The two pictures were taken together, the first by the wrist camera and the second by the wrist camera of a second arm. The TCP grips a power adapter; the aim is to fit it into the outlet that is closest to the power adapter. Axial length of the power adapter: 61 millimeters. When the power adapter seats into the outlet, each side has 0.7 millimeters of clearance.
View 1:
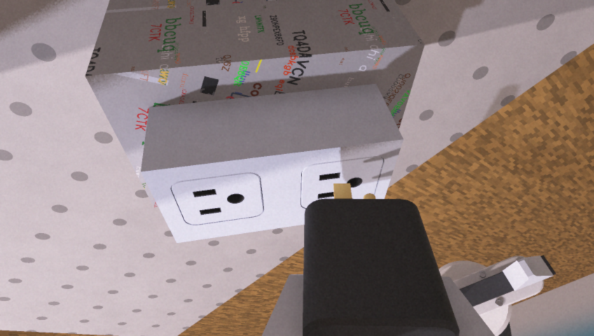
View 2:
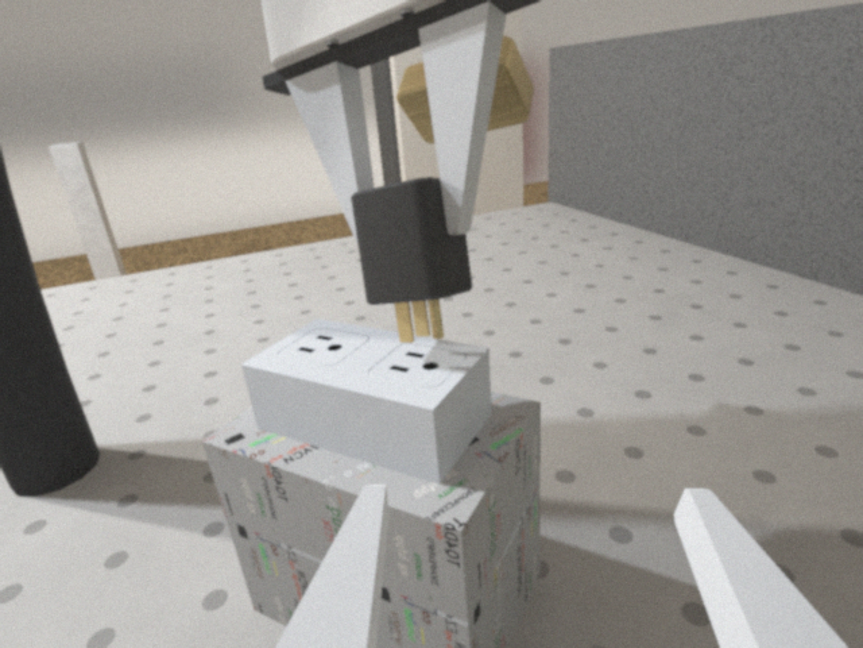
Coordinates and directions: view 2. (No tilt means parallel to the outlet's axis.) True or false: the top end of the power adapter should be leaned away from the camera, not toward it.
False
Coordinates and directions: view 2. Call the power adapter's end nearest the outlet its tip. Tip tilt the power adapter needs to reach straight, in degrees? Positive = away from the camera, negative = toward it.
+17°
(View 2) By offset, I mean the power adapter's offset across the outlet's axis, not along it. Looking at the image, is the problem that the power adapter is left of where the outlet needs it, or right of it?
It's right of it.
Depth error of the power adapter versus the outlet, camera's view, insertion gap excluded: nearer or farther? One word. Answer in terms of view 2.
farther
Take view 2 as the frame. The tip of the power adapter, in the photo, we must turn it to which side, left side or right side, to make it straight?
left
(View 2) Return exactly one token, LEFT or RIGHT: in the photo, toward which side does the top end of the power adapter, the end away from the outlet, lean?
LEFT
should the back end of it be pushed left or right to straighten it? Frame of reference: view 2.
right
